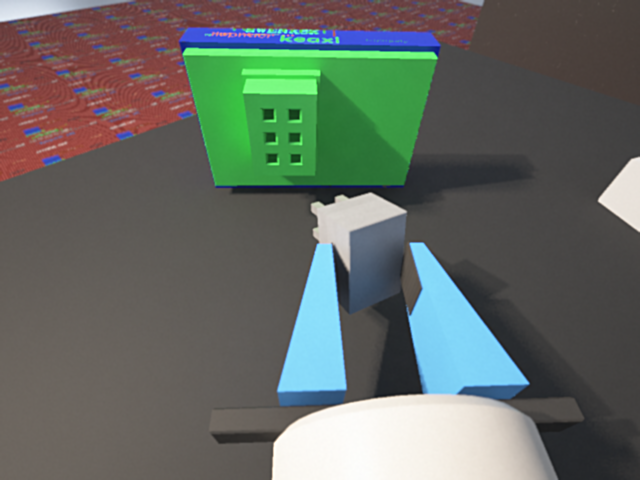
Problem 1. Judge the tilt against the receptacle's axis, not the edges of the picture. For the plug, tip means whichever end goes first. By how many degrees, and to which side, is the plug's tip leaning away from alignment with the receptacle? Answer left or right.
27 degrees, left

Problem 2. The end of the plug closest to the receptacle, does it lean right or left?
It leans left.

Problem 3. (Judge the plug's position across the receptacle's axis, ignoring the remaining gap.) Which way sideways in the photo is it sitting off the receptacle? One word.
right

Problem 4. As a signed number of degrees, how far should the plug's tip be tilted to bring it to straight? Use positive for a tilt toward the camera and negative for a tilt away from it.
+19°

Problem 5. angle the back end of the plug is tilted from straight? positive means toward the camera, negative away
+19°

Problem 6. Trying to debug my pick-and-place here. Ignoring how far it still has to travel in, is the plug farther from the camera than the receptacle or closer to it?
Farther

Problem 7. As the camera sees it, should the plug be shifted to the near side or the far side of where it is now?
the near side
